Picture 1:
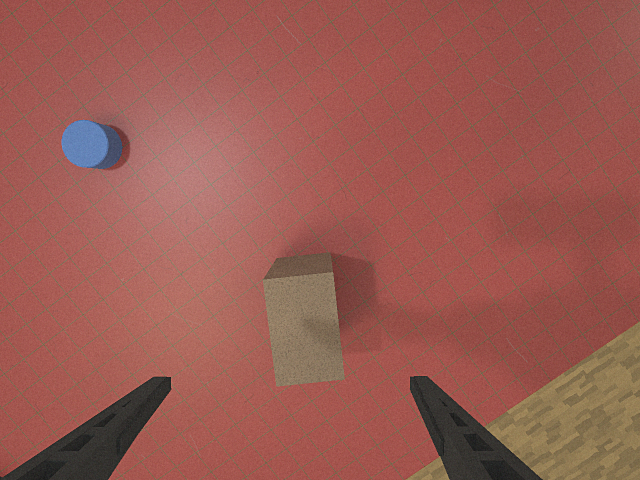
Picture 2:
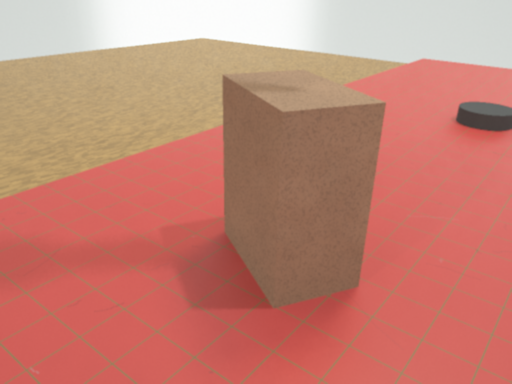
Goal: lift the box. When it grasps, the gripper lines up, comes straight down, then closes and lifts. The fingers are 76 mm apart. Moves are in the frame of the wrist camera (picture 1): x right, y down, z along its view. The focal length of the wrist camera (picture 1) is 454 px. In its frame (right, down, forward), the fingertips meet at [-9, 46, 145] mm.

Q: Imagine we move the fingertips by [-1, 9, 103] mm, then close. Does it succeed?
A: No.

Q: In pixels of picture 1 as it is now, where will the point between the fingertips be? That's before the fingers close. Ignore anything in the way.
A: [300, 339]

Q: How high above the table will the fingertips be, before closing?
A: 89 mm

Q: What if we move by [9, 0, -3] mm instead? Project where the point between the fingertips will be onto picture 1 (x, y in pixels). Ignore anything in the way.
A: [319, 385]

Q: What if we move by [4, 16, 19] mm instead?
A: [305, 411]

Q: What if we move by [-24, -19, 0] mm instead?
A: [214, 322]

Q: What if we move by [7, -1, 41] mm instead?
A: [313, 349]

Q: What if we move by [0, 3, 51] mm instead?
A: [298, 352]

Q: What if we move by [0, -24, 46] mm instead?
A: [297, 291]

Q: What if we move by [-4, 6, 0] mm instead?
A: [278, 400]

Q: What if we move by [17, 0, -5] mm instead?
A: [344, 388]
